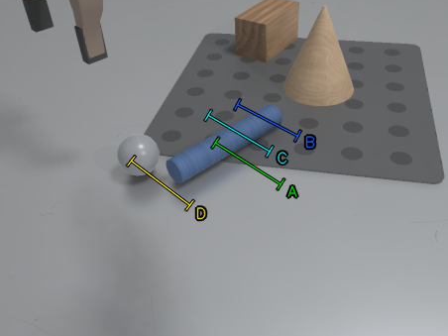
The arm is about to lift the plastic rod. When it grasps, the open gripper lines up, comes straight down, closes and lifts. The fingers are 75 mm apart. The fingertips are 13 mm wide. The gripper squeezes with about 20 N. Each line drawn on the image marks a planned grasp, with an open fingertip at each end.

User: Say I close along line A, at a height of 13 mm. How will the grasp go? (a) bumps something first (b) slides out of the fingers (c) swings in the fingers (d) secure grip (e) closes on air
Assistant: a
